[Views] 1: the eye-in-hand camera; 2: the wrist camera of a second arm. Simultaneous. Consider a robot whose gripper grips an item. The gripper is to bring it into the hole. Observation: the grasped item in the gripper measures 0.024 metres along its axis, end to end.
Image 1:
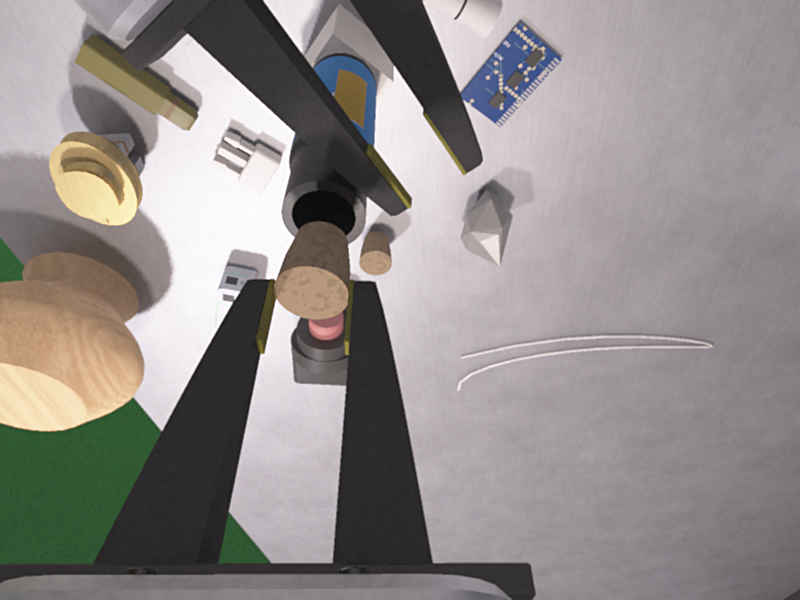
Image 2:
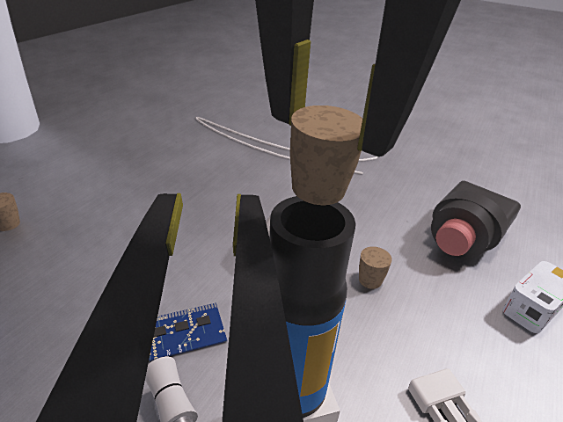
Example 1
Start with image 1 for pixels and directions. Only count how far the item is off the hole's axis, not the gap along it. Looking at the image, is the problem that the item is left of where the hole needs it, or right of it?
It's right of it.

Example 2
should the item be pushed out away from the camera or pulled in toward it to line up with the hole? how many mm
pulled in toward the camera, 2 mm

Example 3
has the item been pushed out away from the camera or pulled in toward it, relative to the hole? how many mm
pushed out away from the camera, 2 mm

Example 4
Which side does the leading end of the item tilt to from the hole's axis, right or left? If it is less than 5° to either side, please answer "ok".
ok
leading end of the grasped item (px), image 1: (322, 242)
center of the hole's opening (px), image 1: (323, 217)
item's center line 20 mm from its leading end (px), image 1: (313, 285)
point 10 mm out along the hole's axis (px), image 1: (321, 235)
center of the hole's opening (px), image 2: (312, 219)
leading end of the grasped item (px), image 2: (318, 188)
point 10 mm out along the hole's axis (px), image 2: (315, 195)
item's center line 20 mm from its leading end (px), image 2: (327, 133)
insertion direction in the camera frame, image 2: [-0.05, 0.80, 0.60]
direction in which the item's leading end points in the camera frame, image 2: [-0.08, 0.78, 0.62]
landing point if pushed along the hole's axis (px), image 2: (315, 216)
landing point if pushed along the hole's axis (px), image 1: (325, 221)
